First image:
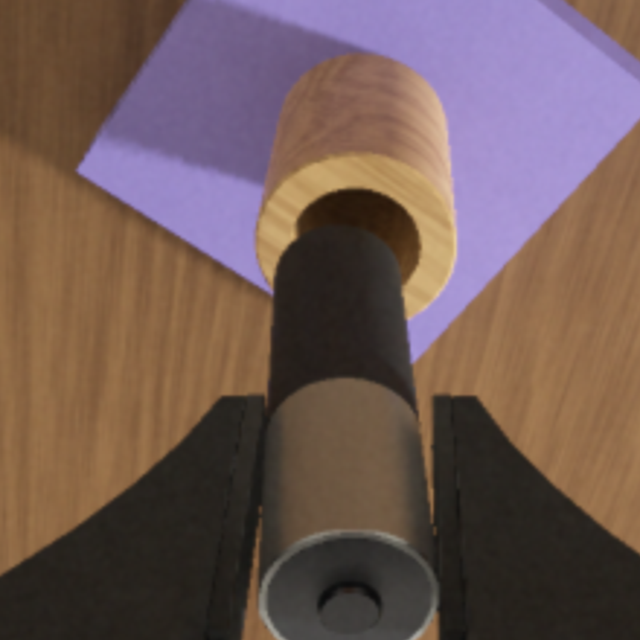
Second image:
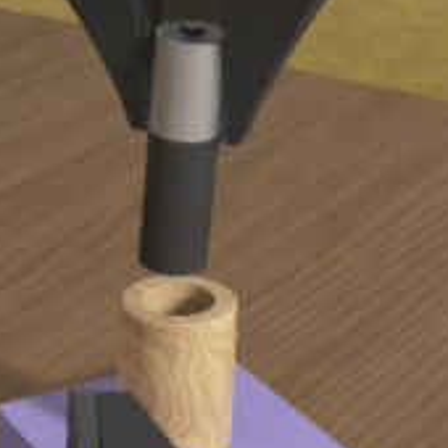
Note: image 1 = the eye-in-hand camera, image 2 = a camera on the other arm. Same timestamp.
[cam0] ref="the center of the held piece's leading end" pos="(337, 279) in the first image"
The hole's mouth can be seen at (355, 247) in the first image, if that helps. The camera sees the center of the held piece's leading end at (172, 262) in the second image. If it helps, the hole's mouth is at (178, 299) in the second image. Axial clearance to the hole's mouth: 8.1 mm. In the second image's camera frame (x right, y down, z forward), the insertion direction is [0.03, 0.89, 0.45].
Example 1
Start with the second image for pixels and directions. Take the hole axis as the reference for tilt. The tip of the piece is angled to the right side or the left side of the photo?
It is angled to the left side.

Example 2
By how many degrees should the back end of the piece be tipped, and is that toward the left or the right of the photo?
3.2°, toward the left.

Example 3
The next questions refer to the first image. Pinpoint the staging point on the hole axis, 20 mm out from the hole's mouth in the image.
(350, 338)

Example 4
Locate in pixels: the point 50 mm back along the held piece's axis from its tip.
(349, 601)

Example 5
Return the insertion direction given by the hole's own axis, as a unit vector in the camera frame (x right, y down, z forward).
[0.00, -0.54, 0.84]

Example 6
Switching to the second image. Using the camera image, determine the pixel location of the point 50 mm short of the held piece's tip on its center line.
(192, 31)

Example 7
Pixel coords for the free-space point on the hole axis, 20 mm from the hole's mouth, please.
(181, 211)

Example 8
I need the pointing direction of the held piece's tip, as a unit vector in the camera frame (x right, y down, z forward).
[-0.02, 0.88, 0.48]

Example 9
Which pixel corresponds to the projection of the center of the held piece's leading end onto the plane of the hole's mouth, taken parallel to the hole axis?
(171, 297)

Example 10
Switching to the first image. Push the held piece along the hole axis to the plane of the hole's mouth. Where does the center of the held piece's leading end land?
(340, 245)
